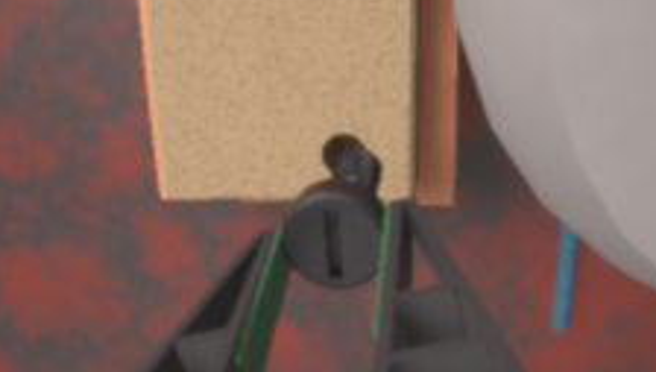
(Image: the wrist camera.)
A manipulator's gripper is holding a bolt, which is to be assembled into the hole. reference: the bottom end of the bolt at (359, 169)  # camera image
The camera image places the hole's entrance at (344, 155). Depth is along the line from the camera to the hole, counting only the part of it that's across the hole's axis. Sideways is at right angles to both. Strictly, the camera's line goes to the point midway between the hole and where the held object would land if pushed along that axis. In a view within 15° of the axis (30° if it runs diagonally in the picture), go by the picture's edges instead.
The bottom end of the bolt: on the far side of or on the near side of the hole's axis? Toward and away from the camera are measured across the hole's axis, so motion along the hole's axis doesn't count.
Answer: Near side

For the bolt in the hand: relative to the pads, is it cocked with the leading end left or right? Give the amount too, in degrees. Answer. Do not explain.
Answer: Right, 4 degrees
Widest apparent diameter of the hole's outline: 48 px
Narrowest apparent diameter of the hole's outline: 44 px
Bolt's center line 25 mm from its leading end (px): (335, 239)
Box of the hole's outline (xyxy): [321, 133, 368, 177]
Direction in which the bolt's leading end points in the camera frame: [0.05, -0.50, 0.86]
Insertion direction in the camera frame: [0.04, -0.50, 0.86]
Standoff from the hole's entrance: 25.3 mm
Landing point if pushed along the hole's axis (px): (376, 117)
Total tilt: 1 degree
